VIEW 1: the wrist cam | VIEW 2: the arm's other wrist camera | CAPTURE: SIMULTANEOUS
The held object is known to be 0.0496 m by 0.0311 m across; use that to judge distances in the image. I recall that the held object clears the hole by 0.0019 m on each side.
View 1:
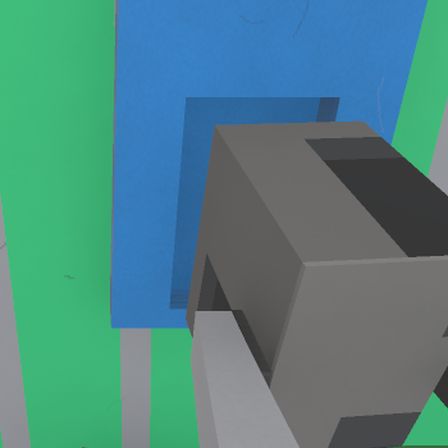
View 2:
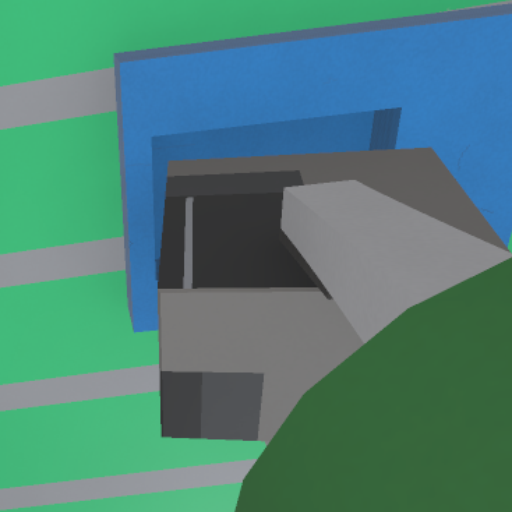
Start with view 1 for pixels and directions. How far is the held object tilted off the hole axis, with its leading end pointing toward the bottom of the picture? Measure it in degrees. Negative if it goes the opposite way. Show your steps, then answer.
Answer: Leading end at [263, 229]
50 mm back along its center line: [354, 381]
If it were straight, that would be at [341, 336]
The difference has a component of 50.7 px toward the bottom of the picture
At about 5.34 px/mm, that's 50.7 / 5.34 = 9.5 mm
Its tail end leans asin(9.5 / 50) = 11° that way, so its leading end points toward the top of the picture
Answer: -11
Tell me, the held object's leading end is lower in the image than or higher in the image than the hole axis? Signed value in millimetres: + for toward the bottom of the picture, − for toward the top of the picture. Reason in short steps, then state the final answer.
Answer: Leading end at [263, 229], hole at [246, 213]
Gap along the axis ≈ 12.4 mm
Pushed straight in, it lands at [251, 213]
Its miss has a component of 0.1 px toward the top of the picture
Scale that way ≈ 3.98 px/mm
Offset = 0.1 / 3.98 = 0.0 mm
Answer: 0.0
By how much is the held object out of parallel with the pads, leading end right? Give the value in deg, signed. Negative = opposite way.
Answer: -5
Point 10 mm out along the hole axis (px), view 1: [256, 226]
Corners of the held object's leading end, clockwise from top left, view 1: [215, 126], [359, 122], [301, 310], [187, 316]
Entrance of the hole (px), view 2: [270, 199]
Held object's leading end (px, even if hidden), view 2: [286, 224]
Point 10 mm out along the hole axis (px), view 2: [283, 215]
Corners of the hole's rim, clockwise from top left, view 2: [151, 136], [401, 107], [377, 257], [155, 280]
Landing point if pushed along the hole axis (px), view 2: [269, 204]
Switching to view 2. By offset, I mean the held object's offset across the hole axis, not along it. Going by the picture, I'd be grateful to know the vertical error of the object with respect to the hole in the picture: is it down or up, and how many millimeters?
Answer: Down, 1.2 mm
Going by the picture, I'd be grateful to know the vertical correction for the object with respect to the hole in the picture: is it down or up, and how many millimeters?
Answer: Up, 1.2 mm
